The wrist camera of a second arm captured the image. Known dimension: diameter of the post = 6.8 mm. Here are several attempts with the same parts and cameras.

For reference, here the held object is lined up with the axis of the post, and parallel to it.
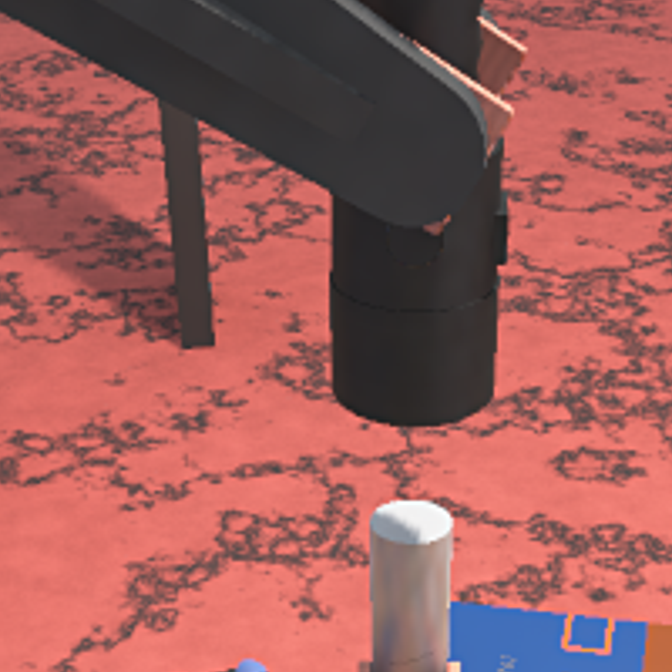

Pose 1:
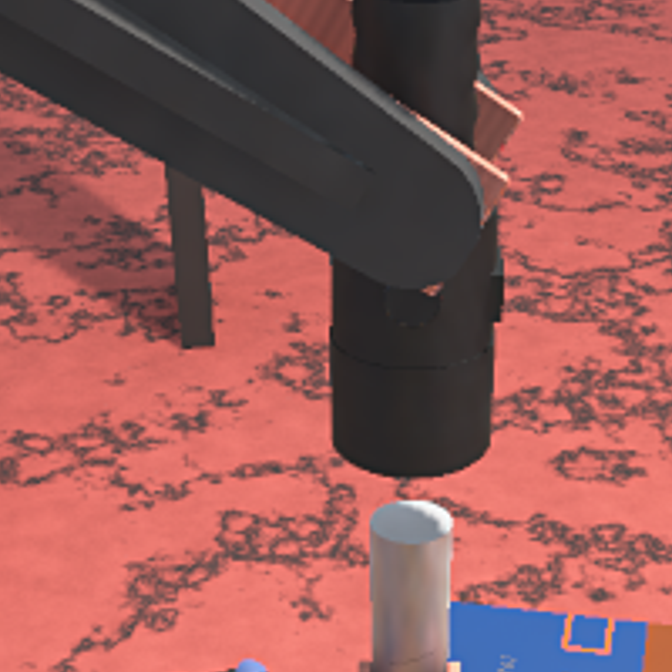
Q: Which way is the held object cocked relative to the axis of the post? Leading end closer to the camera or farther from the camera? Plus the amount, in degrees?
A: 0 degrees
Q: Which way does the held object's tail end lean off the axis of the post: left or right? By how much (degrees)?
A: 0 degrees
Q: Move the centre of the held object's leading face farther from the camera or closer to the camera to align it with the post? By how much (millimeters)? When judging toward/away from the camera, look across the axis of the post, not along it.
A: 0.1 mm closer
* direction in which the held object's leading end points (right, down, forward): [-0.02, 0.77, 0.64]
